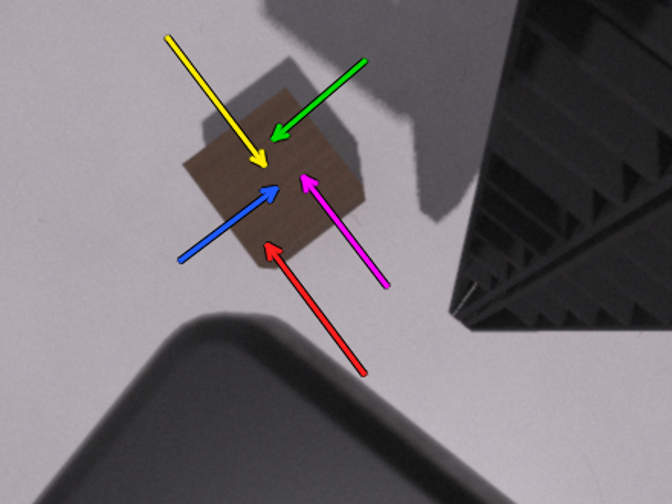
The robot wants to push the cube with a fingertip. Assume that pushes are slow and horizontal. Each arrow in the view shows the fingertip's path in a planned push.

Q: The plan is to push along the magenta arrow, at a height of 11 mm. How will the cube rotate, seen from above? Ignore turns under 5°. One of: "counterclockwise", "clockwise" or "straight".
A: counterclockwise
